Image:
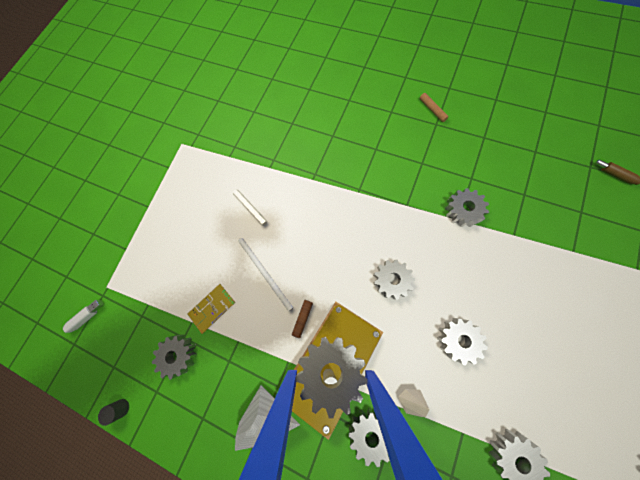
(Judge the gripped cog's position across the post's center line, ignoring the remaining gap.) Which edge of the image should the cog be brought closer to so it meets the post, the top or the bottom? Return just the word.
bottom
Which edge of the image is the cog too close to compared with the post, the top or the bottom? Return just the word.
top
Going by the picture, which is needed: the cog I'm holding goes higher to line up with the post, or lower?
lower
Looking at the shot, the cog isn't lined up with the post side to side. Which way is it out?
Left
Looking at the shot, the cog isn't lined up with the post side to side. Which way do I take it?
Right
